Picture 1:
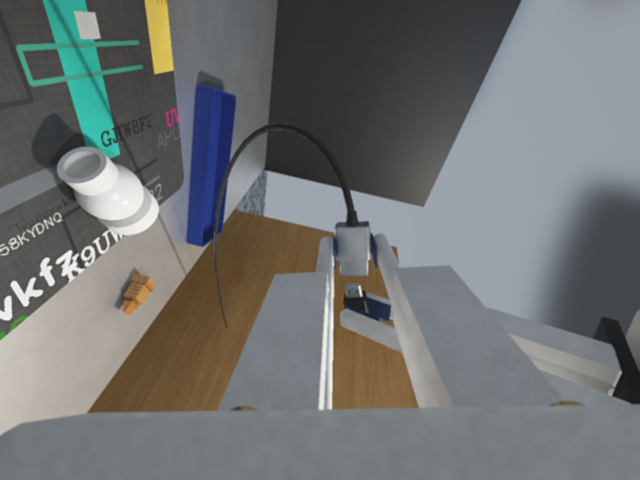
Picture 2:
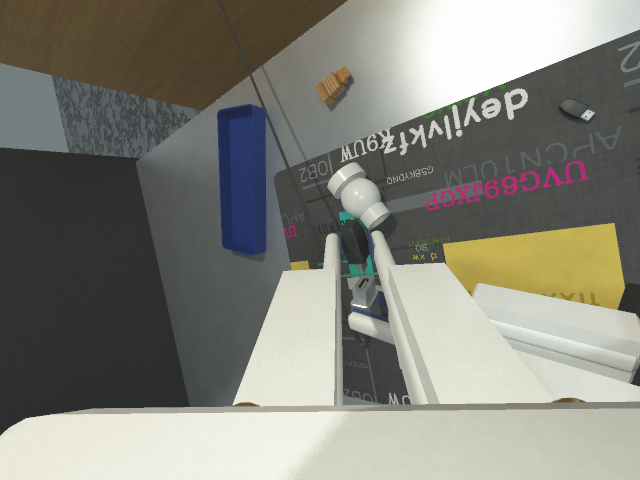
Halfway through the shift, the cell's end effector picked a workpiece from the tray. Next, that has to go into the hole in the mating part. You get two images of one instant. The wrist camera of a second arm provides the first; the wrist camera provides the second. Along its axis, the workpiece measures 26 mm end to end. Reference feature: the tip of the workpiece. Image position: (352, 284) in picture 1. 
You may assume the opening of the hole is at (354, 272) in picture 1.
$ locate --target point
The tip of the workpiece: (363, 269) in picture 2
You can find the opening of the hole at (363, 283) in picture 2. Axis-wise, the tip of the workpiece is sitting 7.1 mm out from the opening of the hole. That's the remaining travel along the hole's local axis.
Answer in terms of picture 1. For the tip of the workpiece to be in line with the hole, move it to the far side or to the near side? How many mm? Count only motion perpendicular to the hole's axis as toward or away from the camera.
0.2 mm to the near side
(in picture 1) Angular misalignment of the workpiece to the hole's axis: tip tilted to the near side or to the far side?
near side
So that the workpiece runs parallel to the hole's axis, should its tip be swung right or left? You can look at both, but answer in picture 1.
right
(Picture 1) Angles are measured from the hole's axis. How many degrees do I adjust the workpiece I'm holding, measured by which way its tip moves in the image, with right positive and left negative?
8°
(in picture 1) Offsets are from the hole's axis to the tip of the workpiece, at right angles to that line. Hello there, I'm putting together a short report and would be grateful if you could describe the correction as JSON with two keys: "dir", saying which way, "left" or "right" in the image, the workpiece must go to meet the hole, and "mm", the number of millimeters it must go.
{"dir": "right", "mm": 1.5}
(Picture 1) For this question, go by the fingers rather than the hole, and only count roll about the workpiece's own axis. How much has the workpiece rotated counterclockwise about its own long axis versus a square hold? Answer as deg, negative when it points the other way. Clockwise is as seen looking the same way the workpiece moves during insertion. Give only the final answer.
-24
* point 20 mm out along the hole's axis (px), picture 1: (356, 307)
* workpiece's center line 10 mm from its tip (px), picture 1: (355, 300)
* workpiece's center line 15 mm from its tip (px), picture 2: (355, 243)
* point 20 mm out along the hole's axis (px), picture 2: (360, 247)
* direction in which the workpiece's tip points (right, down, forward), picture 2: [0.33, 0.84, 0.43]
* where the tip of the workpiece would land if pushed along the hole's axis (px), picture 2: (364, 281)
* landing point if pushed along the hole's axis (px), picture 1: (351, 271)
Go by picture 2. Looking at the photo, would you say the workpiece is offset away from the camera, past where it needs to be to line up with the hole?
Yes
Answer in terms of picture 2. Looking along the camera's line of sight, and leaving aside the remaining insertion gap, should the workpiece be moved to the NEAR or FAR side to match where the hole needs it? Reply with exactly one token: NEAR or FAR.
NEAR
